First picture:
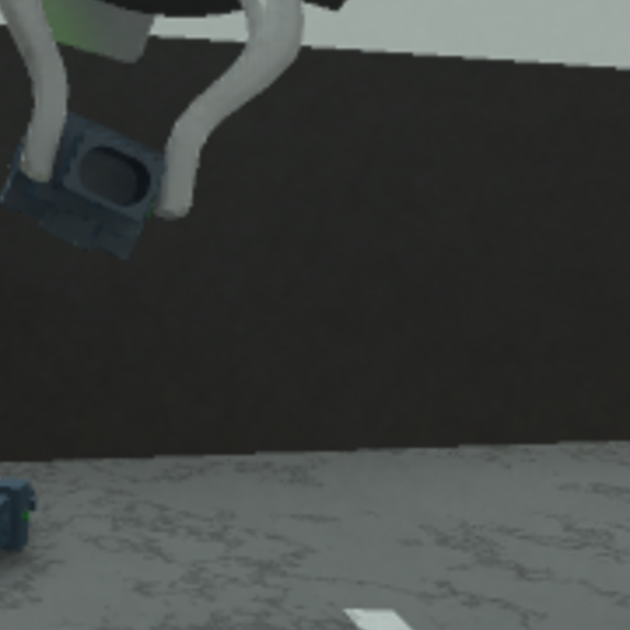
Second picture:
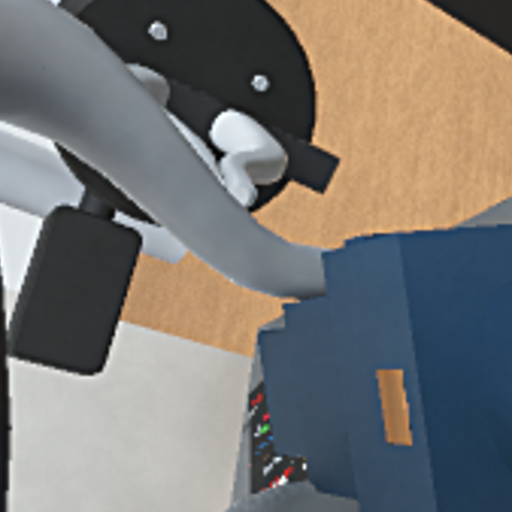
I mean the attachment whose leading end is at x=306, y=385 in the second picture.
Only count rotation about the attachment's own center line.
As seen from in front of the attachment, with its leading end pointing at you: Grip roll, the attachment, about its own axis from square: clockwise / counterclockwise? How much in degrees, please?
9° clockwise
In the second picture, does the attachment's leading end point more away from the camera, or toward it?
Away
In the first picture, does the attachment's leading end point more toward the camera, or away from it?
Toward
